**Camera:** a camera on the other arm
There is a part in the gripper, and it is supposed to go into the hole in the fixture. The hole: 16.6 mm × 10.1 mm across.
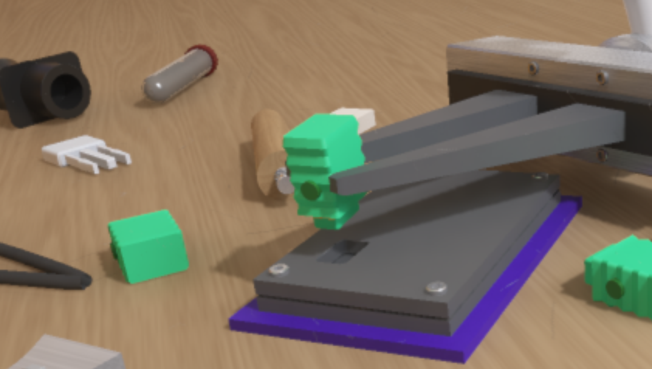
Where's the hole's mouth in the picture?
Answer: (343,251)

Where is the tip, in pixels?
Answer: (337,218)

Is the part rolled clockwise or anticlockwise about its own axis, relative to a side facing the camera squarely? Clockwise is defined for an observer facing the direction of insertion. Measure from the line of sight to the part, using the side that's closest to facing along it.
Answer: Clockwise

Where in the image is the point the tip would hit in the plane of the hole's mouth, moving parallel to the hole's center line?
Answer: (342,248)

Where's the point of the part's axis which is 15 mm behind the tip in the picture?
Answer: (328,172)

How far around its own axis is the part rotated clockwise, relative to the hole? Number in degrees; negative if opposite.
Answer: 0

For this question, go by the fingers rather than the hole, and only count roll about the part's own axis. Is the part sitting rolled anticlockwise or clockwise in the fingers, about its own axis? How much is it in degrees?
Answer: Anticlockwise, 27°

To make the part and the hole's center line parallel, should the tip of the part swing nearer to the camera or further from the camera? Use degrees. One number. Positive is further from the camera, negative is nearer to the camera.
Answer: -3

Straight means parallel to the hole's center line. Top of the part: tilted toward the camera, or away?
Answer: Toward

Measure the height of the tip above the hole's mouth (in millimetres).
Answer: 10.0 mm

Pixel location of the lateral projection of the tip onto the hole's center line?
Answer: (338,220)

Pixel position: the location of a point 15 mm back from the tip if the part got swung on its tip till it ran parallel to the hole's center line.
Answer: (330,171)

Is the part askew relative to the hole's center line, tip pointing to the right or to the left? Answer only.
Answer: Right

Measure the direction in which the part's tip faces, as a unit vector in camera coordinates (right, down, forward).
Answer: [0.09, 0.88, 0.47]
